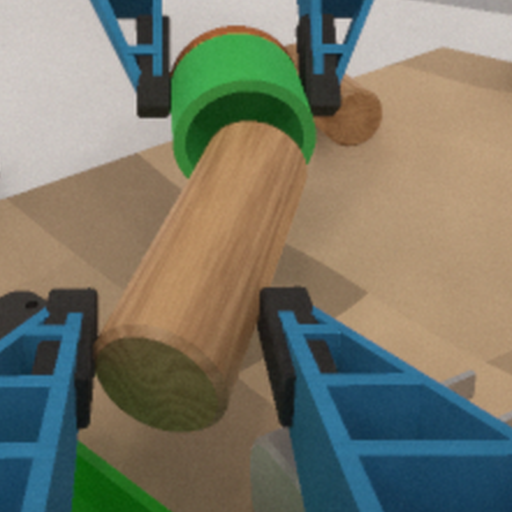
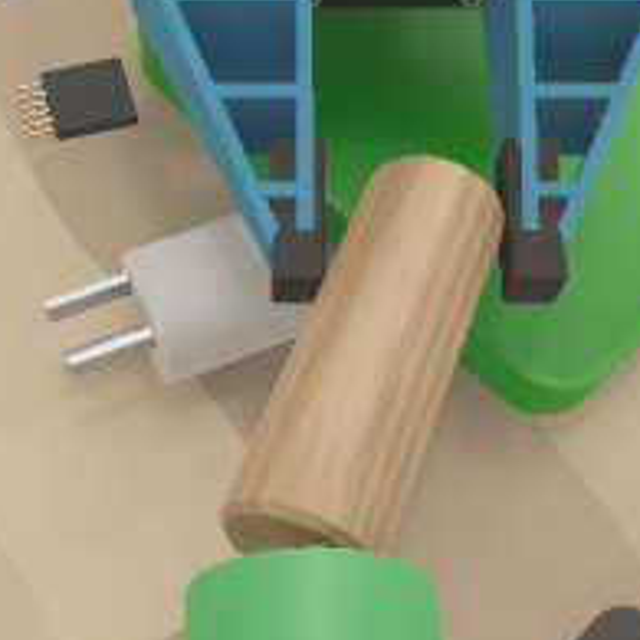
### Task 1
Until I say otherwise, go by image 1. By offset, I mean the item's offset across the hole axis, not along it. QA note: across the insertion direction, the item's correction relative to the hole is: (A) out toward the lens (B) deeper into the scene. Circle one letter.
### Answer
A

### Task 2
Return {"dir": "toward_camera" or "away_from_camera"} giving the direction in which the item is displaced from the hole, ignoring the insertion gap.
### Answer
{"dir": "away_from_camera"}

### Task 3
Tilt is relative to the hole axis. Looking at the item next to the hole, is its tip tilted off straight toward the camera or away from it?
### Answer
Its tip is tilted off away from the camera.

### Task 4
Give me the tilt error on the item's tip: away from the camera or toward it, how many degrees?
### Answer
Away from the camera, 6°

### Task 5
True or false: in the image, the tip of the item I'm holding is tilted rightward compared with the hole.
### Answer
True

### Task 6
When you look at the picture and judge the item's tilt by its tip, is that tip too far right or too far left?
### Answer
The tip is too far right.

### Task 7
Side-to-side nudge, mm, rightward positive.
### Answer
-2.1 mm

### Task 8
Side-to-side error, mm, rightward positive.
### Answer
2.1 mm

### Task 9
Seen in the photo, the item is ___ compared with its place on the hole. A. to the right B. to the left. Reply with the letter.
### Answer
A
